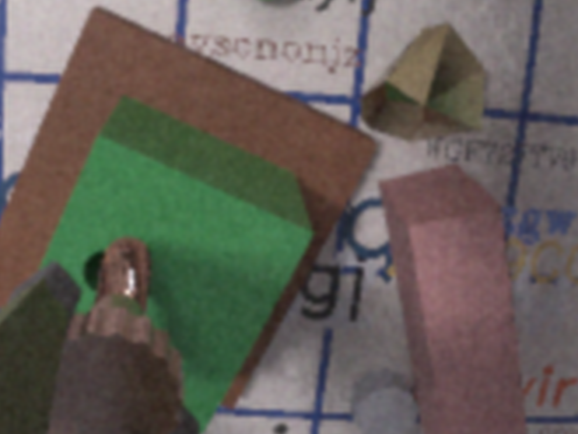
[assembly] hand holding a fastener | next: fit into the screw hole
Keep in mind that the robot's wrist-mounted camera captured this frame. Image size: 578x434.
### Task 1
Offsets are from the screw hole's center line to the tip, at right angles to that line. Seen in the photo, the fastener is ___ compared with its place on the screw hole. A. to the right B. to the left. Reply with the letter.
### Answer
A

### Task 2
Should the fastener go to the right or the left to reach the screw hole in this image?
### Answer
The left

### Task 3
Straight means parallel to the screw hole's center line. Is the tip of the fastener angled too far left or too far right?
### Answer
Too far left

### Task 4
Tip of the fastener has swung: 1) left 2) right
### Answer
1

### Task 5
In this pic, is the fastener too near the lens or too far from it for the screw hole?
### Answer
Too near

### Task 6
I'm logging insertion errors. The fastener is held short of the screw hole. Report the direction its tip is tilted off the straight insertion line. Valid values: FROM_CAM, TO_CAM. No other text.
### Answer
TO_CAM
